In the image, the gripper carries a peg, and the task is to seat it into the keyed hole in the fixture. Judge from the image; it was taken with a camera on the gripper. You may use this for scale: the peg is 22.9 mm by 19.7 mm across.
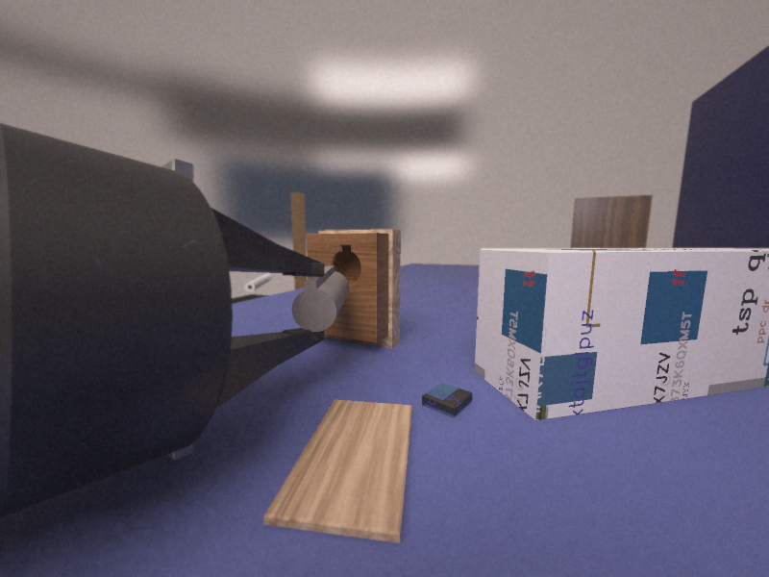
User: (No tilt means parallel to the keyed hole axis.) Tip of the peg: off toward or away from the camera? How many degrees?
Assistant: Away, 26°
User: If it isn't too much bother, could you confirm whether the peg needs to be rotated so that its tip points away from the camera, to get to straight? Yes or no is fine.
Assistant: No
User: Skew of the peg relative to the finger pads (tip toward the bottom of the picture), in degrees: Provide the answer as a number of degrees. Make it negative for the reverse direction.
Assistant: -12
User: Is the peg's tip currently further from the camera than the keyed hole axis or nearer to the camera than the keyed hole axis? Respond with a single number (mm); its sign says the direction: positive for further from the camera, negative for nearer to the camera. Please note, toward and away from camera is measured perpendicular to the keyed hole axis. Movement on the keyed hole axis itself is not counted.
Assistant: 3.4
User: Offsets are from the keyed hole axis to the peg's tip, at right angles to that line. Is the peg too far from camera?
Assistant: Yes
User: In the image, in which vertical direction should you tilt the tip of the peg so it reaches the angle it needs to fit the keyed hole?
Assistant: Down
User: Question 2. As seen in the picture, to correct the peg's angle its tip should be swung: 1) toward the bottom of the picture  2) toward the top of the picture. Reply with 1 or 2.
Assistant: 1
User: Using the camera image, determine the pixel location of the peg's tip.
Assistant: (332,287)
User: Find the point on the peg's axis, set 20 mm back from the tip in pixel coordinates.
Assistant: (326,295)
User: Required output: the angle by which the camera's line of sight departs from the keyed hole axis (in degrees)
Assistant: 34
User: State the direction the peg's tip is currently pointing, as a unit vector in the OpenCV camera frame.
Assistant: [0.00, -0.21, 0.98]
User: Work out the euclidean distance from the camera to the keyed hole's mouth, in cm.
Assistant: 19.3 cm
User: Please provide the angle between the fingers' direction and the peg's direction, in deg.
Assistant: 37
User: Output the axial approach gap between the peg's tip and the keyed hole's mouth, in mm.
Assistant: 11.8
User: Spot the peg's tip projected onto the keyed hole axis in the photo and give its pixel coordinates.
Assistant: (334,269)
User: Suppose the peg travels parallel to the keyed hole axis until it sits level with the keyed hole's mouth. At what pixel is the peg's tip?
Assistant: (344,285)
